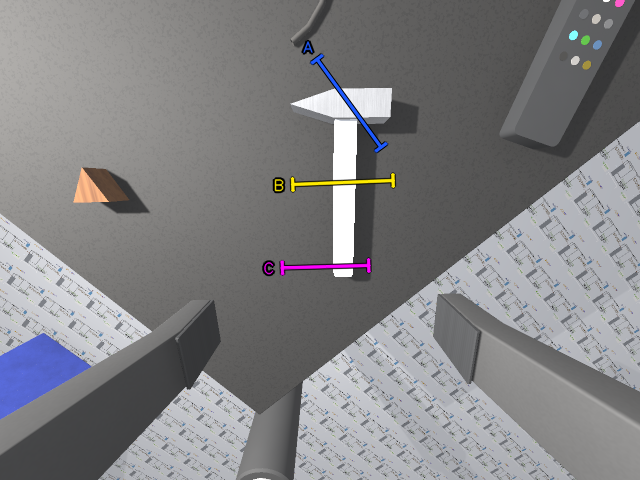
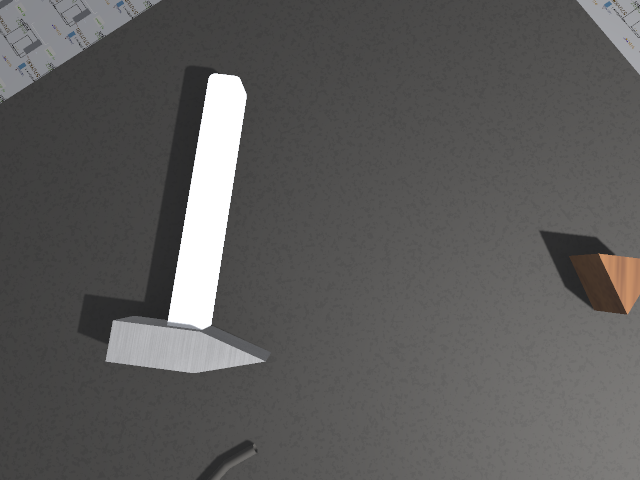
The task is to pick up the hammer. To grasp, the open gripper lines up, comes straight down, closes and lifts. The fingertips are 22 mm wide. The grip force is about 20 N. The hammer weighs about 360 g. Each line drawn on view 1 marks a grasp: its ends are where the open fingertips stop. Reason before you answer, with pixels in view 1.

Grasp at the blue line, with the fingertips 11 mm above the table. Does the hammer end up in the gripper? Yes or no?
Open fingertips: (317, 59) and (381, 147)
Way in: clear.
The fingers overlap it by 13 mm from their tips.
Width at the pads: 44 mm
Once gripped, the pads press on it about 30° from head-on.
Weight: about 360 g
Center of mass: (348, 118), 9 mm horizontally from the middle of where it's gripped
The pads can hold that.
Answer: Yes
